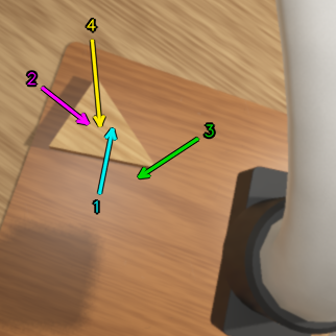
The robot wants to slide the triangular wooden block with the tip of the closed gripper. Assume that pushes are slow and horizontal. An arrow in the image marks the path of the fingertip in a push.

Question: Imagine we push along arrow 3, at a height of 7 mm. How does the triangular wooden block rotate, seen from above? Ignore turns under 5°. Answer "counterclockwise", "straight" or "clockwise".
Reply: clockwise
